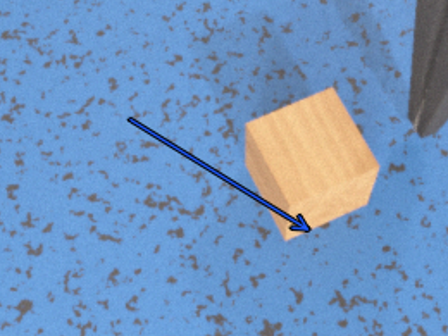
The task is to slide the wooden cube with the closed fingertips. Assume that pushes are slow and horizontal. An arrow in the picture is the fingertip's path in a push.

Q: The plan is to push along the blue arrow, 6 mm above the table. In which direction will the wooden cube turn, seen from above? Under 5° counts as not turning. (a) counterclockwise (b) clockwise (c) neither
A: a
